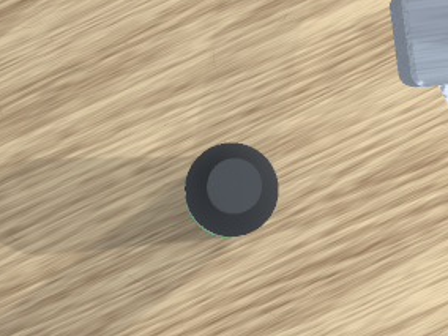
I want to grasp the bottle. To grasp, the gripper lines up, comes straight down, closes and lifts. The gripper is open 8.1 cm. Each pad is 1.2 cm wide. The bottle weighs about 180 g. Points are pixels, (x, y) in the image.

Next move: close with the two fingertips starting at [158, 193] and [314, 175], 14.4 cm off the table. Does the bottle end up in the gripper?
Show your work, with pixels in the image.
Way in: clear.
The fingers overlap it by 0.5 cm from their tips.
Width at the pads: 2.7 cm
Once gripped, the pads press on it head-on.
Weight: about 180 g
Center of mass: [229, 192], 0.1 cm horizontally from the middle of where it's gripped
The pads can hold that.
Answer: Yes.
